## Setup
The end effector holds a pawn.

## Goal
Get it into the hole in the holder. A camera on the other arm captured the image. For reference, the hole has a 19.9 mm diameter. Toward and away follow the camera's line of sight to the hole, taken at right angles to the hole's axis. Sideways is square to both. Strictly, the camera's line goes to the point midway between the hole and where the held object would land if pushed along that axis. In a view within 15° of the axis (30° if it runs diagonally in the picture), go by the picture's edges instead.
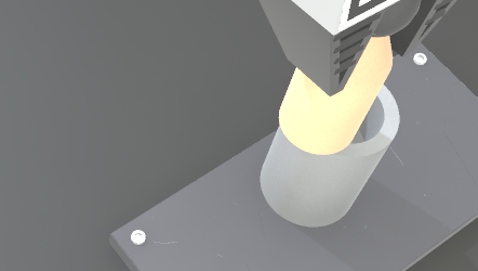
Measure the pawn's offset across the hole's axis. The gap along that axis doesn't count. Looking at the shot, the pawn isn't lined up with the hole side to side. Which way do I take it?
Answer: Right

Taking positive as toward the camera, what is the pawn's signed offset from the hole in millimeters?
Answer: +9 mm
